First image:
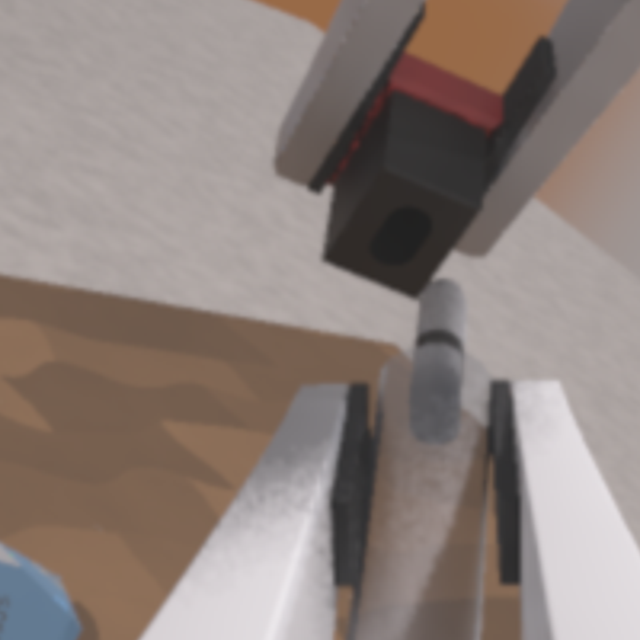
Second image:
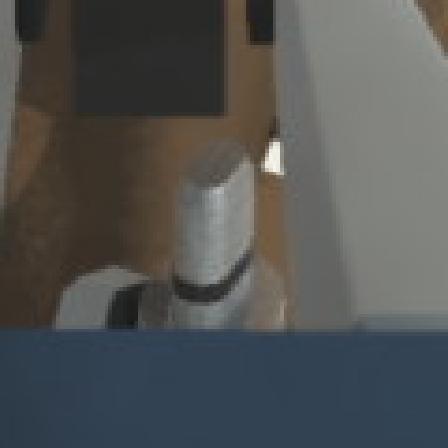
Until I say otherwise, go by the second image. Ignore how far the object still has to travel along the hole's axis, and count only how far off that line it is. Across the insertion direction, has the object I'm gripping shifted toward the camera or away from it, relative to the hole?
It has shifted toward the camera.

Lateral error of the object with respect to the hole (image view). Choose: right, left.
Right

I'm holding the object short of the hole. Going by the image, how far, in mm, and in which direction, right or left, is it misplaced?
6 mm, right

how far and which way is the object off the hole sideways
6 mm right
